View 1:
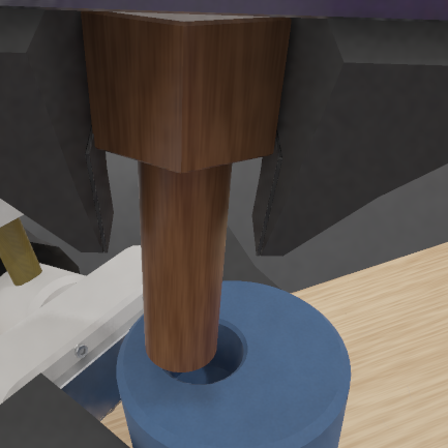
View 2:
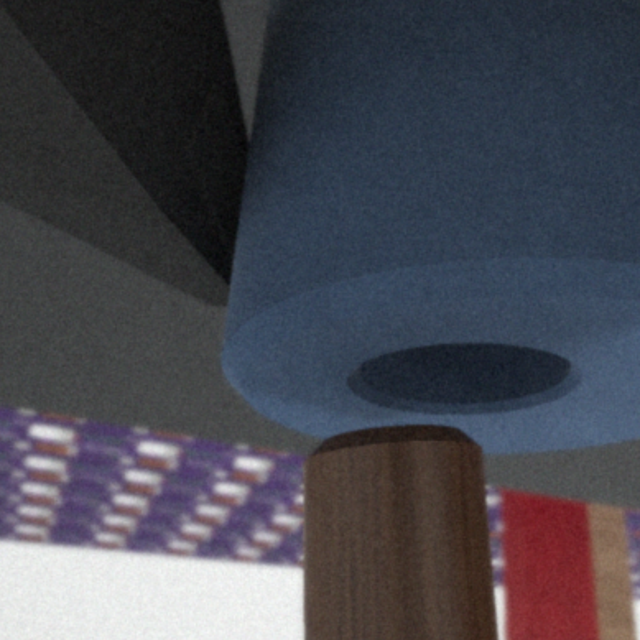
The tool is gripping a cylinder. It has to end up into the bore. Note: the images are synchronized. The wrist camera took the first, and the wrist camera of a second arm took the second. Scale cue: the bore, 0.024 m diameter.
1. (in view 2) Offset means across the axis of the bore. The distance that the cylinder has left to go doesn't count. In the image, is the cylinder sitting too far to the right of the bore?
No
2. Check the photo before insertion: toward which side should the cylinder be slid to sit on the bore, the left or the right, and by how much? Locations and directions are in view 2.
The right, 7.9 mm
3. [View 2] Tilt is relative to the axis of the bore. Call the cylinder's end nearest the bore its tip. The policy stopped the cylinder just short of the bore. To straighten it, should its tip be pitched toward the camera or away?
Its tip should be pitched away from the camera.
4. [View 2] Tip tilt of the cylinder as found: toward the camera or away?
As found, the tip is tilted 4° toward the camera.
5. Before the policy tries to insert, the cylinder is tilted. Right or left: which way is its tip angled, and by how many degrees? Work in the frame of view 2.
Left, 4 degrees
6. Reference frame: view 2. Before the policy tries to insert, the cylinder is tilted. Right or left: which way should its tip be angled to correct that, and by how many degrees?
Right, 4 degrees
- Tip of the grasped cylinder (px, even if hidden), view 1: (181, 349)
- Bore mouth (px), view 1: (201, 347)
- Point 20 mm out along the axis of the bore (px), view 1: (197, 294)
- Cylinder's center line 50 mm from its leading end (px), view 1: (184, 181)
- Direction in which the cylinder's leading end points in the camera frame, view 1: [-0.03, 0.82, 0.57]
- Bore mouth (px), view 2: (465, 384)
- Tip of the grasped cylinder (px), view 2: (393, 438)
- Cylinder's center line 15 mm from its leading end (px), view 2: (400, 586)
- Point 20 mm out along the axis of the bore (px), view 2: (468, 573)
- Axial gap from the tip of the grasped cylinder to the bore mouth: 6.0 mm
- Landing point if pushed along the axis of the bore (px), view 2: (395, 385)
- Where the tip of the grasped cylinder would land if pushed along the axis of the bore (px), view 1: (182, 364)
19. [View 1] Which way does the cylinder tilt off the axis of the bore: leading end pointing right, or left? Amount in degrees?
Left, 5°
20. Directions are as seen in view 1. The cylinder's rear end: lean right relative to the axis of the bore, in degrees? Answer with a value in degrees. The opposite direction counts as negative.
5
